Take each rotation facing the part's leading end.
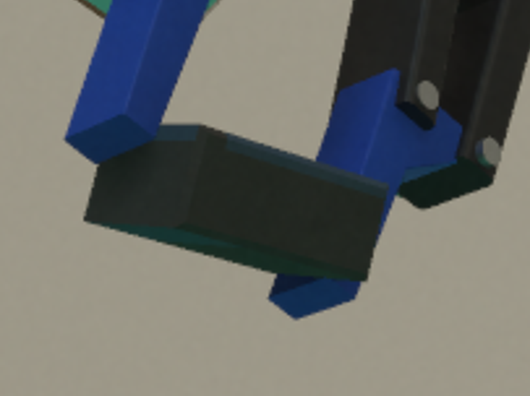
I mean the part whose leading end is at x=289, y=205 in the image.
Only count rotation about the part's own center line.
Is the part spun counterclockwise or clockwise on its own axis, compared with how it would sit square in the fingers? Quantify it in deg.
counterclockwise, 20°
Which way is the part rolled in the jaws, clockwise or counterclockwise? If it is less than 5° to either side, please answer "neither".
counterclockwise
